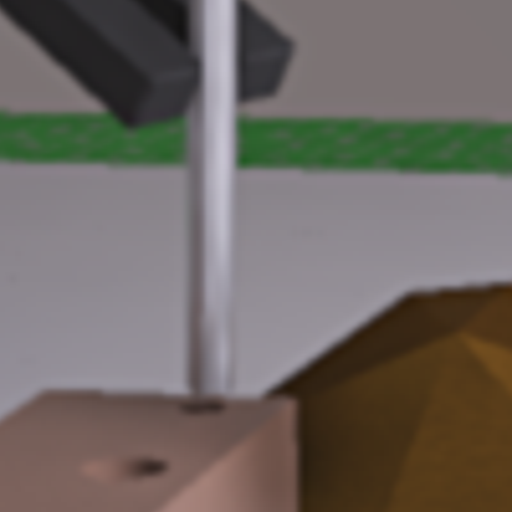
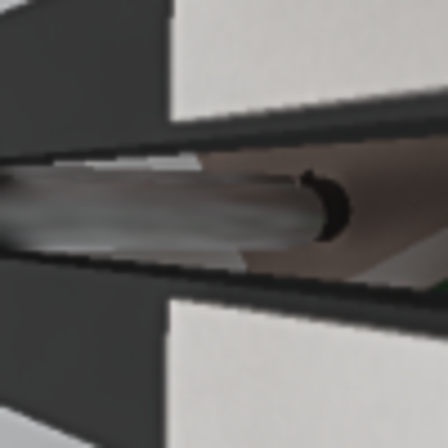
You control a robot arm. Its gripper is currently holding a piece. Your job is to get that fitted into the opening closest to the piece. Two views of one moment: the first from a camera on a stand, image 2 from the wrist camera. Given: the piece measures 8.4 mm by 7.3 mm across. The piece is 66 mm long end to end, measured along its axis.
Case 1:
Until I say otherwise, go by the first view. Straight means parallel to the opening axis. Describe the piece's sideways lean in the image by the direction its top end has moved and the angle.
Right, 2°
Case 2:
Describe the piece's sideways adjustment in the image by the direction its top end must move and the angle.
Left, 2°
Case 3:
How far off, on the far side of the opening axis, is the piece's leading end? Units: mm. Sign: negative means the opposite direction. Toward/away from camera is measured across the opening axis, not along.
-0.4
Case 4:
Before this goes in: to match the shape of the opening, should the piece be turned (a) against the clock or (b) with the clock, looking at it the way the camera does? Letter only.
a
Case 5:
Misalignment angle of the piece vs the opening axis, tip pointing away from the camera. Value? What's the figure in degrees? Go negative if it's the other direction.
5
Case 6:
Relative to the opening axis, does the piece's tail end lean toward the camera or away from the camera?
Toward
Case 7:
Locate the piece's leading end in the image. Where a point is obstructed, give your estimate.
[210, 387]
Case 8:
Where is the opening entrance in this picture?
[202, 407]
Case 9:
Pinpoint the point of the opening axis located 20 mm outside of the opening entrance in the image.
[199, 283]
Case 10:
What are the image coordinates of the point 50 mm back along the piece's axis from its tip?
[211, 77]
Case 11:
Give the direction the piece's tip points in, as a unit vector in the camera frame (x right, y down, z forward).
[0.00, 0.96, 0.29]
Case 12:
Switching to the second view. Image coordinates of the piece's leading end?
[298, 216]
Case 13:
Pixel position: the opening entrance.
[321, 209]
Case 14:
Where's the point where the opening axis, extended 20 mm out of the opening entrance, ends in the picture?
[225, 216]
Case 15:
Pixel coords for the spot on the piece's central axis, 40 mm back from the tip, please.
[55, 213]
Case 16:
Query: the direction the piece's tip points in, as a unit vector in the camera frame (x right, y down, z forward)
[0.75, 0.00, 0.66]
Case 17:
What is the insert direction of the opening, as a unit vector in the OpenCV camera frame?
[0.69, -0.04, 0.72]
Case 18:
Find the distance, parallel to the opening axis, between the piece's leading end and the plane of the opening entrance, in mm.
3.3 mm
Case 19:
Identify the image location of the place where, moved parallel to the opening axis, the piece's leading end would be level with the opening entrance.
[312, 215]
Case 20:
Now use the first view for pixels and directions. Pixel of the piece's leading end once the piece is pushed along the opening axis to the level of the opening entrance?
[211, 408]
